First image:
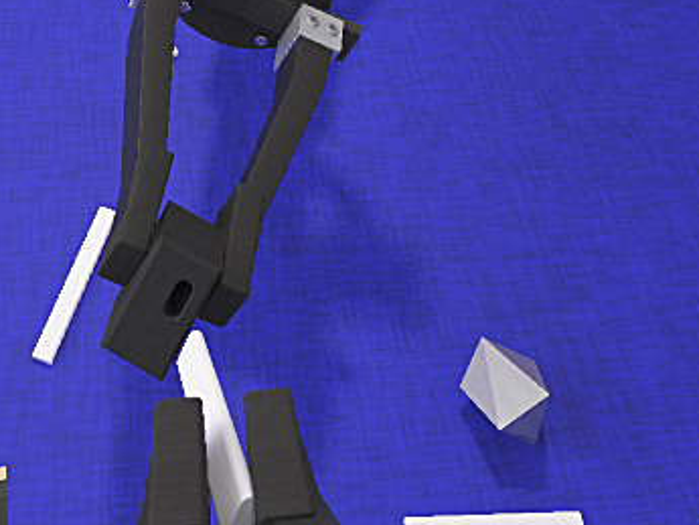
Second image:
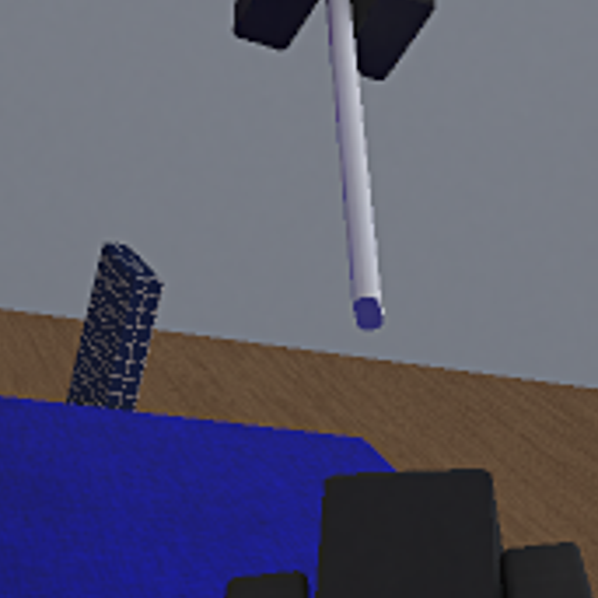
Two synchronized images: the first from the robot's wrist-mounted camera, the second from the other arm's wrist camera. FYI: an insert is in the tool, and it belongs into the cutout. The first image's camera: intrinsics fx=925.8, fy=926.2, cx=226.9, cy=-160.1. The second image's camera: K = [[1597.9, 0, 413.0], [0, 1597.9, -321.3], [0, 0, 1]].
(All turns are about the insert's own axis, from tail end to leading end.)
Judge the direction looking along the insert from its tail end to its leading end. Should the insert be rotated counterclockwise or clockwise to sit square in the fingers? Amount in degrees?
counterclockwise, 32 degrees
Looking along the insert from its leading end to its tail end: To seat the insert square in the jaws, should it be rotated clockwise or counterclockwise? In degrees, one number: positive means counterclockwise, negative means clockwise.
-32
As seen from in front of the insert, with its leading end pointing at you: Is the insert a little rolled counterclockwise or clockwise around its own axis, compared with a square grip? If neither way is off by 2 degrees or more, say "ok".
counterclockwise
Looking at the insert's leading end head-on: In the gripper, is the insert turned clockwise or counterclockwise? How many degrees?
counterclockwise, 32 degrees
